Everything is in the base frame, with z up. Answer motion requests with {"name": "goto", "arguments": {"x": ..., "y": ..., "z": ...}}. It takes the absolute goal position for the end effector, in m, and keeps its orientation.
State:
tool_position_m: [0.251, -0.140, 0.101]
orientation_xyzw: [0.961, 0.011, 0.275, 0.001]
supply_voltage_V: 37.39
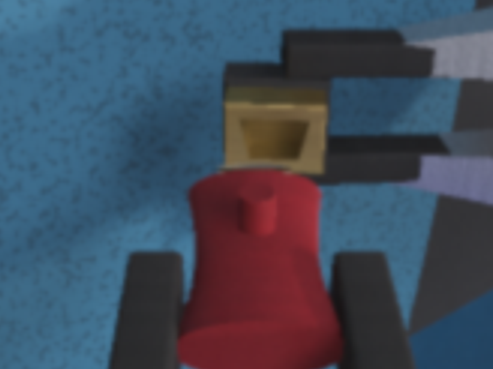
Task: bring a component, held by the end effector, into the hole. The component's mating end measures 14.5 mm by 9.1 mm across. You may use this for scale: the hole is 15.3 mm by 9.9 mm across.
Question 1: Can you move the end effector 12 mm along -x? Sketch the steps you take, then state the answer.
Now at [0.251, -0.140, 0.101]
Move by [-0.012, 0.000, 0.000]
x: 0.251 - 0.012 = 0.239
y: -0.140 + 0.000 = -0.140
z: 0.101 + 0.000 = 0.101
=> {"name": "goto", "arguments": {"x": 0.239, "y": -0.140, "z": 0.101}}
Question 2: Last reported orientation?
[0.961, 0.011, 0.275, 0.001]
